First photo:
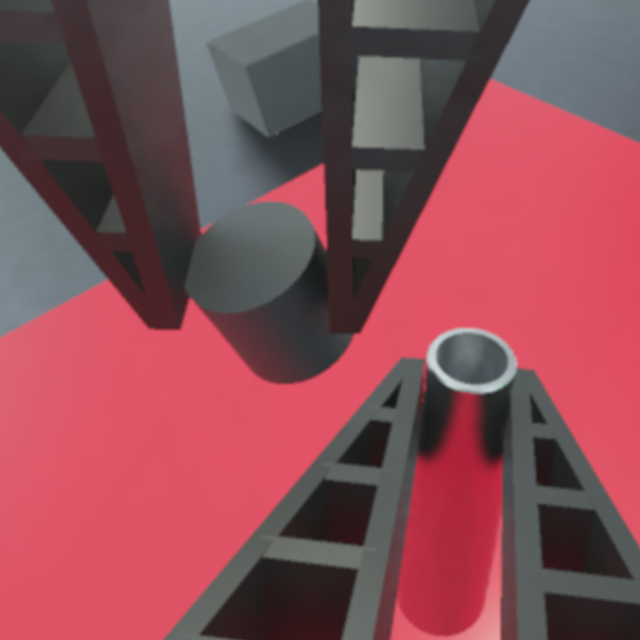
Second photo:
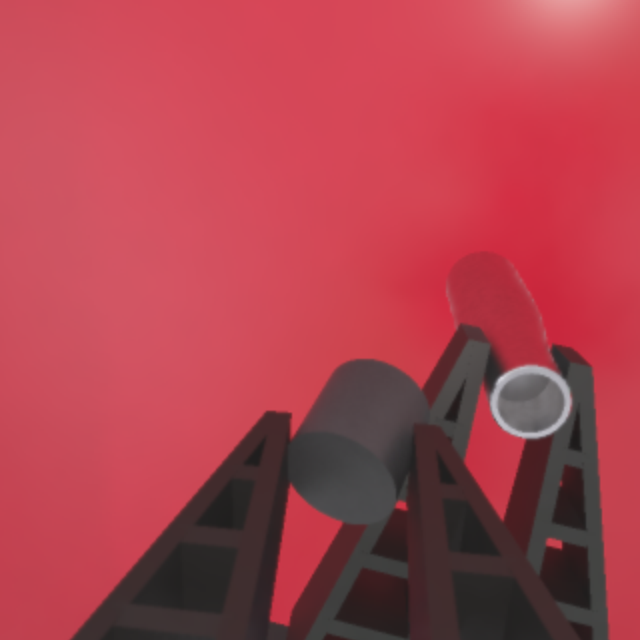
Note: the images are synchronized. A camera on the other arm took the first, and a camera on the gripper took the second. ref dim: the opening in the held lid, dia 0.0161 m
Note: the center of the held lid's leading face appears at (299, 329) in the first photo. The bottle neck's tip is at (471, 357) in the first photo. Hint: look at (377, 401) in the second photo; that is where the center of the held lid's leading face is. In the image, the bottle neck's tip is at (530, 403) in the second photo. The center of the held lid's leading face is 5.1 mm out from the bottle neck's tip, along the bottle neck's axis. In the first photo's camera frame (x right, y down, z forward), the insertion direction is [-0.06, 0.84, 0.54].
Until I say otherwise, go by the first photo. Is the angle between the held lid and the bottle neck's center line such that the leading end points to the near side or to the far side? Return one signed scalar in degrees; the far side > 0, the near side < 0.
16
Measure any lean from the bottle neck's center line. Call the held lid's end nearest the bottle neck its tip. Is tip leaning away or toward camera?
away
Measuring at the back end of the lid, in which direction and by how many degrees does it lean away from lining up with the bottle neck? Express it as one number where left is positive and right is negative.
+17°
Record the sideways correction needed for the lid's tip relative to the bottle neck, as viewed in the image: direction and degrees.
Left, 17°
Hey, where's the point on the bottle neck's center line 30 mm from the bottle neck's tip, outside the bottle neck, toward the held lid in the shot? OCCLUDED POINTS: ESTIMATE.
(491, 207)
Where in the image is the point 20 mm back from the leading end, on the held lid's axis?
(250, 256)
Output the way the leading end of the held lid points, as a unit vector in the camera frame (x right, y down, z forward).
[0.24, 0.65, 0.72]
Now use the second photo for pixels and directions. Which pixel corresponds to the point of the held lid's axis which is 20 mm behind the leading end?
(339, 476)
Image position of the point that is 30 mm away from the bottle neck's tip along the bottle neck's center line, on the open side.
(568, 494)
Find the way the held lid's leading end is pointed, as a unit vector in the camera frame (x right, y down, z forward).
[0.42, -0.46, 0.79]
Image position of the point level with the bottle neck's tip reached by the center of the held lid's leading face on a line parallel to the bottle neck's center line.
(377, 389)
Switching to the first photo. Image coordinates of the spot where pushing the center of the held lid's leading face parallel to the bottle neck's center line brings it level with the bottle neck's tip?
(300, 352)
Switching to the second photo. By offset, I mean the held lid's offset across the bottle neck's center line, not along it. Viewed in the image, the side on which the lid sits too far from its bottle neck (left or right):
Left
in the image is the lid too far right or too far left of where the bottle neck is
too far left
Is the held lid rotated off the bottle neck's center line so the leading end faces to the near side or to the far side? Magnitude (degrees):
Near side, 10°
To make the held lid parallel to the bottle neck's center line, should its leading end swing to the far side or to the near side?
Far side
